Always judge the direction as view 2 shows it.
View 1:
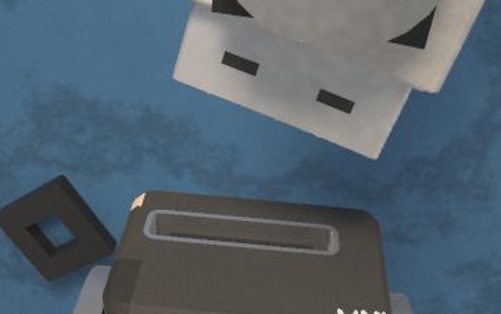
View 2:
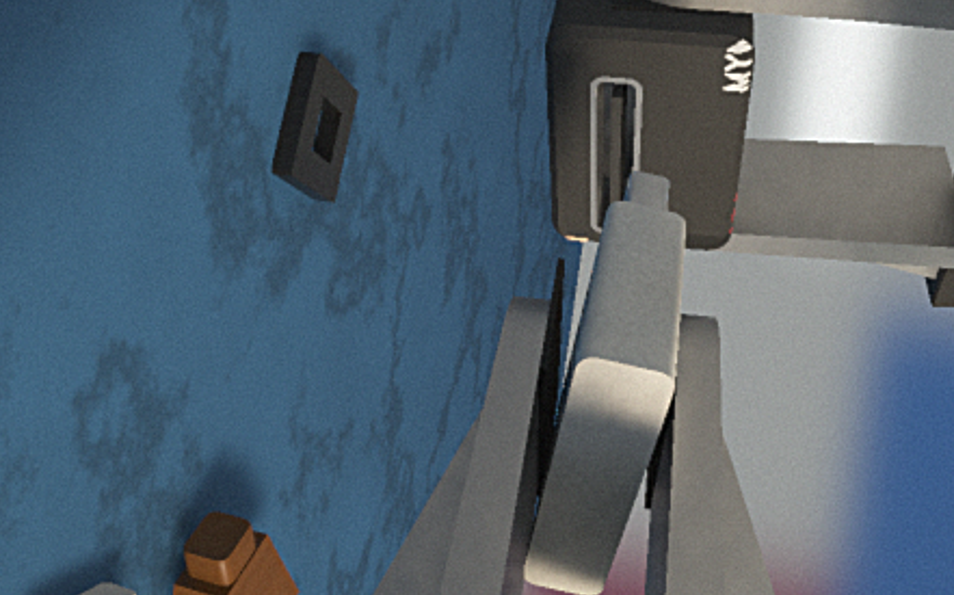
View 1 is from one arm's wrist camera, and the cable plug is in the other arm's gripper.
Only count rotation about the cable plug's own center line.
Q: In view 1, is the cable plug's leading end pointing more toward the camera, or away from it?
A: Away

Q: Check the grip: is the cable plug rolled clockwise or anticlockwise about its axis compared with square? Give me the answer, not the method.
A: Clockwise

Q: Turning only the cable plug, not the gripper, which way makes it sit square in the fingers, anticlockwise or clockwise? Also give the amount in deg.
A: 7 degrees anticlockwise

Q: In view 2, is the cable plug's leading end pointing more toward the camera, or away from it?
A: Away
